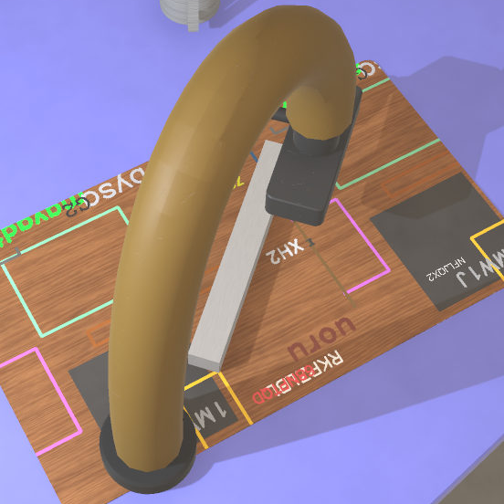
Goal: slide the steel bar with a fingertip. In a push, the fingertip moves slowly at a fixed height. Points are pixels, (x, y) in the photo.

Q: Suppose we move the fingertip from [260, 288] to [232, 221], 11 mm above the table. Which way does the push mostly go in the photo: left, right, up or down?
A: up

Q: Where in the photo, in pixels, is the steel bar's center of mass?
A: [243, 250]

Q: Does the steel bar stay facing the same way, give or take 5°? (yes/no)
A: yes
